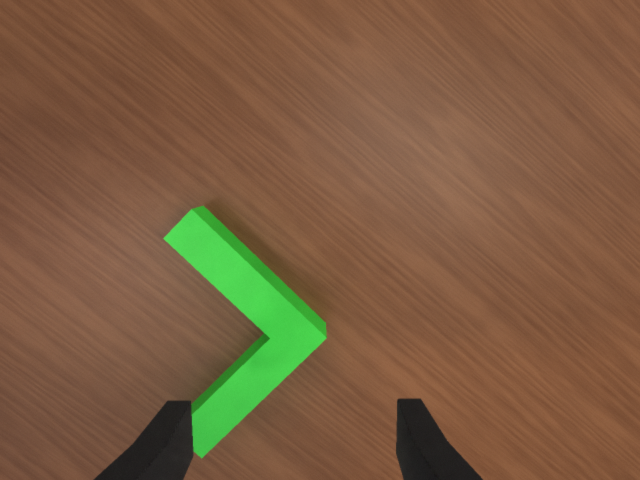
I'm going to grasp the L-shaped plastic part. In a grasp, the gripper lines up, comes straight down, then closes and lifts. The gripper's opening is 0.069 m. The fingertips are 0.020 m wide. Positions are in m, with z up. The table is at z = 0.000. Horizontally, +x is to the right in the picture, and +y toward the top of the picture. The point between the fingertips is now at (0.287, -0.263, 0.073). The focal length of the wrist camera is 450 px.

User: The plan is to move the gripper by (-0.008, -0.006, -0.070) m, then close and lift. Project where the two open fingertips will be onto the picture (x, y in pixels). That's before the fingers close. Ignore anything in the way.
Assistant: (215, 361) and (354, 359)

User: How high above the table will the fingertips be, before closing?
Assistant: 0.002 m

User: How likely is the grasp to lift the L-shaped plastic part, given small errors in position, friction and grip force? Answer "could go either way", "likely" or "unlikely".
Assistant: could go either way

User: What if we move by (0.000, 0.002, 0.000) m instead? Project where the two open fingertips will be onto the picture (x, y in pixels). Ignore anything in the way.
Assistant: (192, 422) and (396, 421)

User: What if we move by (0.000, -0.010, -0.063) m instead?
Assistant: (228, 375) and (372, 373)

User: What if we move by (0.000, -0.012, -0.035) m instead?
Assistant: (216, 407) and (380, 406)

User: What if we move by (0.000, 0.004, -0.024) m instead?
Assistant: (208, 383) and (385, 382)

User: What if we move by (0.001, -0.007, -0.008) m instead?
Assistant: (203, 434) and (395, 432)
